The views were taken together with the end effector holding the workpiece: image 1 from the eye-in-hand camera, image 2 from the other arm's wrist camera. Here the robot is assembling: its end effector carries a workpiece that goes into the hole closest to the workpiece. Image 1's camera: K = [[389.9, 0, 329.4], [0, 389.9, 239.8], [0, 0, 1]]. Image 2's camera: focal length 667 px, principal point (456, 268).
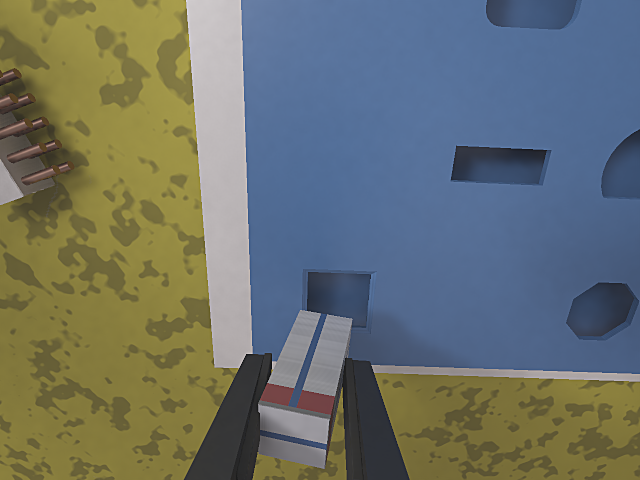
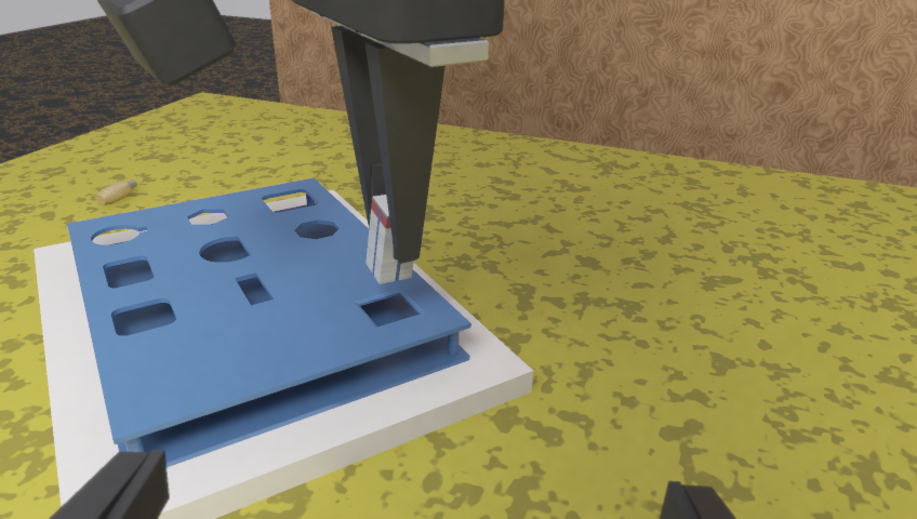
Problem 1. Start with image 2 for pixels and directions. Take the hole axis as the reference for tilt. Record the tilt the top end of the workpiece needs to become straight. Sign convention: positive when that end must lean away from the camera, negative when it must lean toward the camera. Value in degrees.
9°
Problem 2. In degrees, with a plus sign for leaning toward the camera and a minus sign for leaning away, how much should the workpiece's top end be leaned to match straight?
-9°
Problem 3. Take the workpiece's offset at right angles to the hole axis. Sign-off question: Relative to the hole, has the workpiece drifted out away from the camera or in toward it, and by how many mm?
In toward the camera, 4.7 mm
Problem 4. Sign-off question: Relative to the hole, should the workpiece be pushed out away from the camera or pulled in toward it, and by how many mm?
Out away from the camera, 4.7 mm
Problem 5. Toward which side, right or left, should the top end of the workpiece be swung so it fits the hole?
left
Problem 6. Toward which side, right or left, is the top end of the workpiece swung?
right
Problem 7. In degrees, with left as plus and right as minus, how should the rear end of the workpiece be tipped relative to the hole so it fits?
+7°
